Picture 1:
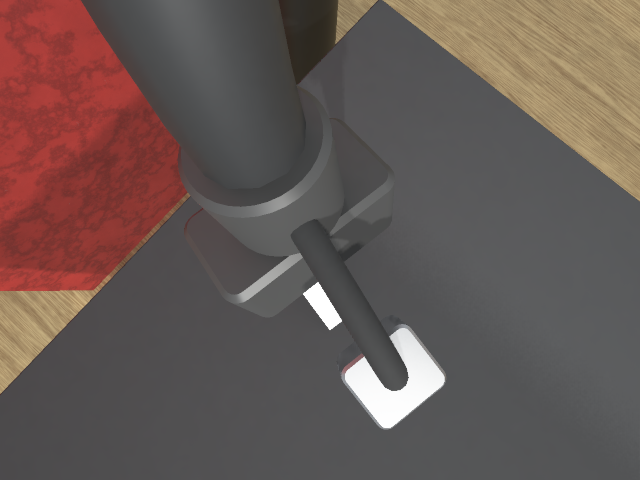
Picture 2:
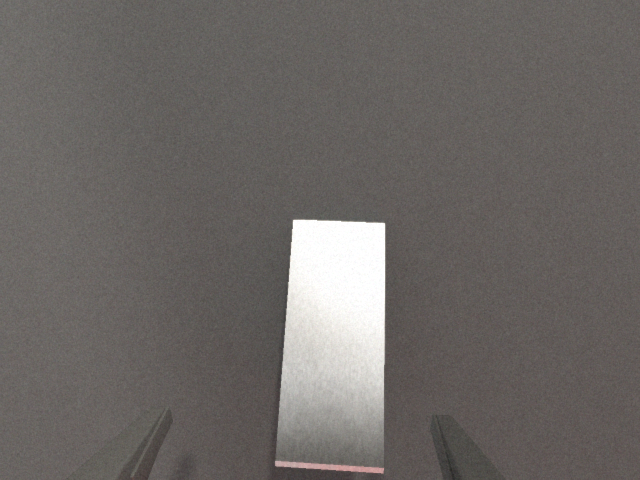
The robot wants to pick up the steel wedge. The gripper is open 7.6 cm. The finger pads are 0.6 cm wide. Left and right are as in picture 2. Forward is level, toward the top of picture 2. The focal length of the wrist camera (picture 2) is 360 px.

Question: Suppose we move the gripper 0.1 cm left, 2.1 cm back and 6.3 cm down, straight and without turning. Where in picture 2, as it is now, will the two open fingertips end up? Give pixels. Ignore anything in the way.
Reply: [231, 369] and [390, 373]

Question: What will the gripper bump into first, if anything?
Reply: The table

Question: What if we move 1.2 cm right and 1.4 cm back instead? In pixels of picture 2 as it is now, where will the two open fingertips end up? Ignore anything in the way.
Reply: [213, 456] and [470, 465]

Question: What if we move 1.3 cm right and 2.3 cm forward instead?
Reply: [210, 339] and [481, 345]

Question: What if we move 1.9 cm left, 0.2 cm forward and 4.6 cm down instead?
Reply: [175, 340] and [355, 344]
